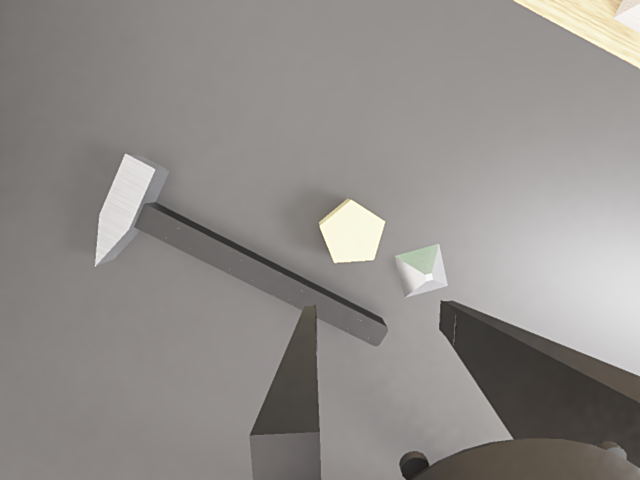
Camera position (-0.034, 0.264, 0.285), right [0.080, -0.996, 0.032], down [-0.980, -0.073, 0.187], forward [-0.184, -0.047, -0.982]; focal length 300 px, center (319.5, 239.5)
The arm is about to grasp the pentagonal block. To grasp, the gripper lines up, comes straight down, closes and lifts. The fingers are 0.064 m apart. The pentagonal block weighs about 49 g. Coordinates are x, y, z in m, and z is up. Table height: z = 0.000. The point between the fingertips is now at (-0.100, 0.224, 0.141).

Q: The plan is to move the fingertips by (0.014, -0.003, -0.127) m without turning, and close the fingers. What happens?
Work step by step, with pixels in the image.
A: Open fingertips: (318, 243) and (387, 241)
Their height above the table: 0.014 m
Way in: clear.
The fingers overlap it by 0.012 m from their tips.
Width at the pads: 0.049 m
Once gripped, the pads press on it about 20° from head-on.
Weight: about 49 g
Center of mass: (350, 232), 0.010 m horizontally from the middle of where it's gripped
The pads can hold that.
Answer: It's held firmly, and lifts cleanly.
